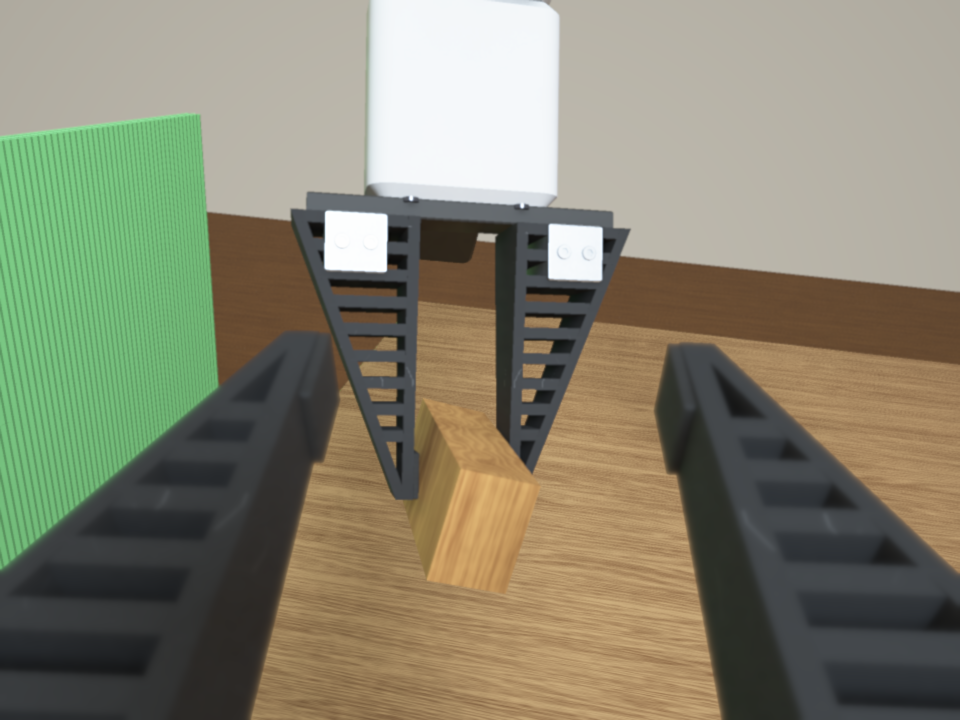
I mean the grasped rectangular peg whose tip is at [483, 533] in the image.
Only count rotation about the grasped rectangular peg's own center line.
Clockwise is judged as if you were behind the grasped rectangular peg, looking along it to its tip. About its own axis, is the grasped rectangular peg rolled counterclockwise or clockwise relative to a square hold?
Counterclockwise

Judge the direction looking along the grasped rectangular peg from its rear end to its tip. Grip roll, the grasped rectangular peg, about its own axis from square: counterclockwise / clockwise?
Counterclockwise
